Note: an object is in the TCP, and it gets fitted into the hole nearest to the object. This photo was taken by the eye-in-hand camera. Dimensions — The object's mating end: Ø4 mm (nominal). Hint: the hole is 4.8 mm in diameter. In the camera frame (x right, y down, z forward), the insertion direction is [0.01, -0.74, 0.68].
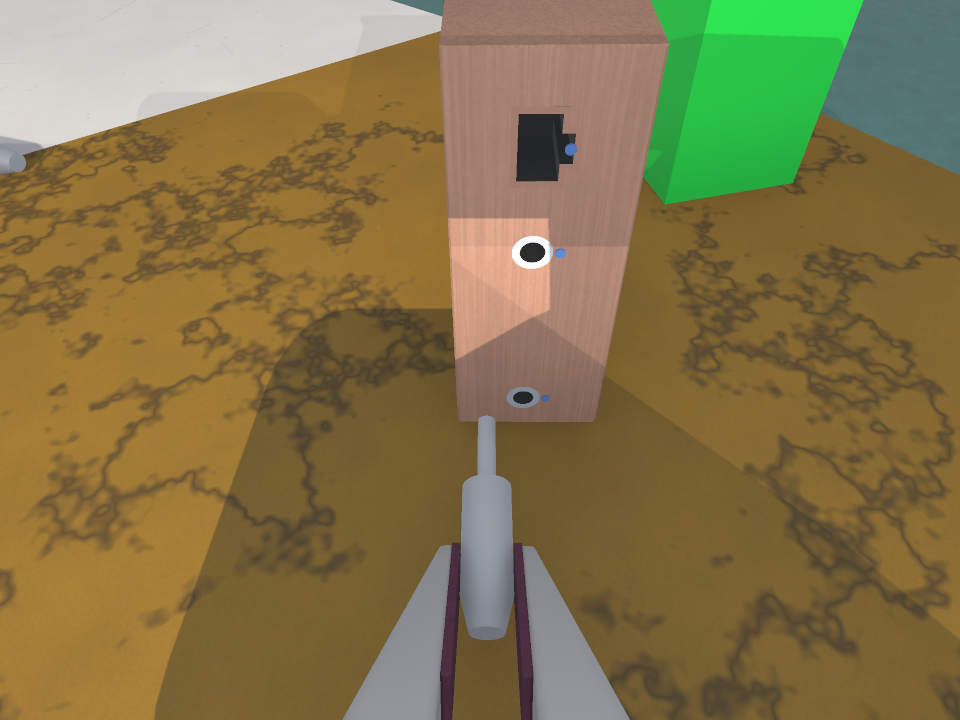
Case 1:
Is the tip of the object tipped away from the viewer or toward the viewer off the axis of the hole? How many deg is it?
toward, 0.5 deg
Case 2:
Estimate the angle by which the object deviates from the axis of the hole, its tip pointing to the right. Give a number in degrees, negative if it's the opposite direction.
-0.1
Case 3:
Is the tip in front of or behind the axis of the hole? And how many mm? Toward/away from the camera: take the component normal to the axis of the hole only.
0 mm
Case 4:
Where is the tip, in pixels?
(486, 418)
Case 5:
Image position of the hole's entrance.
(523, 397)
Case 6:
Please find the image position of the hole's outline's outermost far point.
(523, 403)
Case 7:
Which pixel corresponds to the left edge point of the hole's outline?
(512, 397)
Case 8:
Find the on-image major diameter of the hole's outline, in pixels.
20 px
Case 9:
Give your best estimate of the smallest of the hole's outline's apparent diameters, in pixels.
13 px
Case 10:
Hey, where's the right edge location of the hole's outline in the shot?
(533, 397)
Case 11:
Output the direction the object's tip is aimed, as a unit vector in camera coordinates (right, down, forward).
[0.01, -0.74, 0.67]
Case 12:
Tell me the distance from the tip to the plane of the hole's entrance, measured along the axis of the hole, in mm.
6 mm
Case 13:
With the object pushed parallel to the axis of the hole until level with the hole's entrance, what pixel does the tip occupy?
(486, 398)
